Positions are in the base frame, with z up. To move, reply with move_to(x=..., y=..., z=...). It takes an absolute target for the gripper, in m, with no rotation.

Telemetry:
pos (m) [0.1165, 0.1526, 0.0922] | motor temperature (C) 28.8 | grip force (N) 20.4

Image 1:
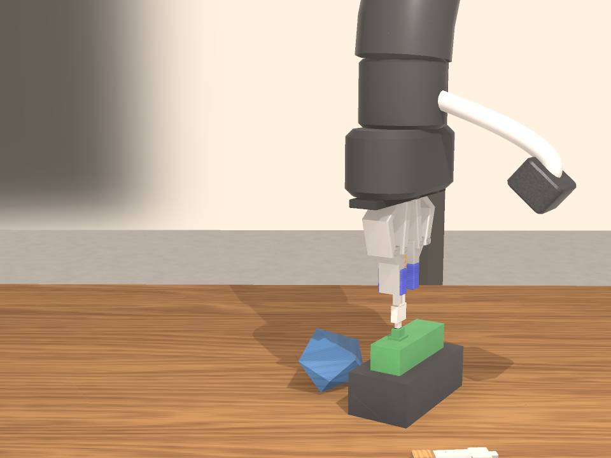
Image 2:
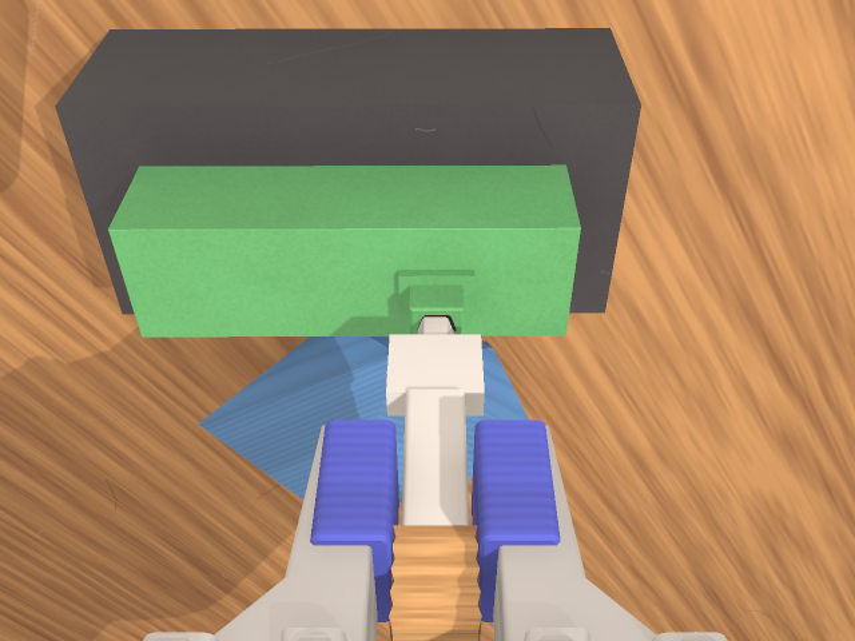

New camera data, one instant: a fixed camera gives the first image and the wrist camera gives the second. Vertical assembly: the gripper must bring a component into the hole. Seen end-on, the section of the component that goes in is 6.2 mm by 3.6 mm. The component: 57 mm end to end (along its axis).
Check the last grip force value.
20.4 N
